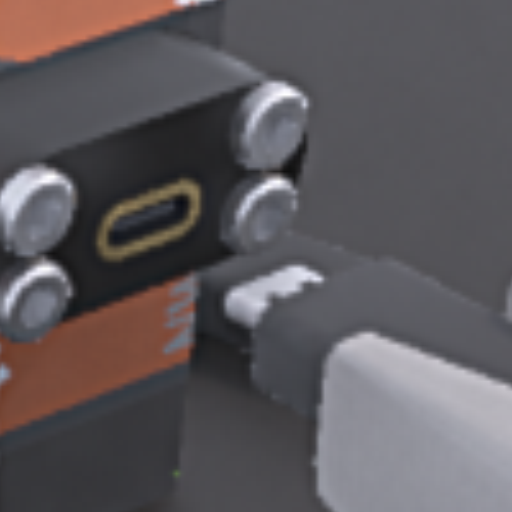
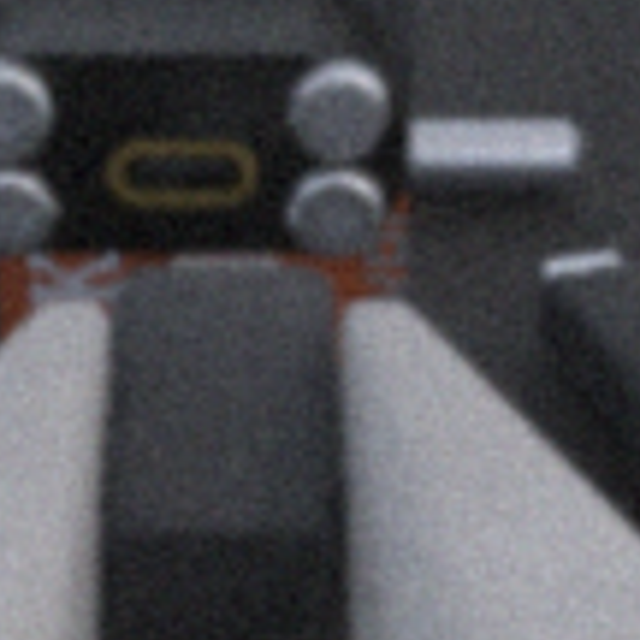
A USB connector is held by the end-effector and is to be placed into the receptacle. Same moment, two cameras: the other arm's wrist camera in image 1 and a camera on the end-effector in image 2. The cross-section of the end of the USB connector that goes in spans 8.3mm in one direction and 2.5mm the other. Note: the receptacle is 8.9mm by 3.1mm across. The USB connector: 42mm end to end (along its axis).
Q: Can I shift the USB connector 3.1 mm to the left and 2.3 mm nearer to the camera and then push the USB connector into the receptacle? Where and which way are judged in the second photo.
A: Not yet. Swing the USB connector's back end 3 deg further from the camera, pivoting on its tip. Then make that move, and slide it straight in.
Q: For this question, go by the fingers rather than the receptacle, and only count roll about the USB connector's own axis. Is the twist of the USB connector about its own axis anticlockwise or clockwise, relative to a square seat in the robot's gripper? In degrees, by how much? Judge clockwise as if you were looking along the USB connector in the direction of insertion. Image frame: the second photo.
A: 0 deg
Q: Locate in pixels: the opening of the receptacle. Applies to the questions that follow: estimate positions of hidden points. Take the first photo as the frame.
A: (149, 220)
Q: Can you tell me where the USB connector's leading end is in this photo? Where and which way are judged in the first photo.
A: (262, 289)
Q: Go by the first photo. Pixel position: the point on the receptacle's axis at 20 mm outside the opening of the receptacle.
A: (309, 320)
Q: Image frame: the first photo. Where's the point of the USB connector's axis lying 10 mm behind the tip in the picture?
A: (345, 335)
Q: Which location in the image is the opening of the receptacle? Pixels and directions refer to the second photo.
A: (182, 172)
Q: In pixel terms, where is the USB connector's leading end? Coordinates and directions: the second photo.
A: (224, 272)
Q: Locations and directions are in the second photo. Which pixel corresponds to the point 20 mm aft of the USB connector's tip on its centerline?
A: (223, 404)
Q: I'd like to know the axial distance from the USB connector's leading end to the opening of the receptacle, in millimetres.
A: 11.2 mm
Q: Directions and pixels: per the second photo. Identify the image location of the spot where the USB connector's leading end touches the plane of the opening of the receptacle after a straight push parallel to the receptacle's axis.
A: (224, 202)
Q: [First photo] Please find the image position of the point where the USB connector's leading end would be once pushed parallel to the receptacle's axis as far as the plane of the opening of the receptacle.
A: (175, 235)
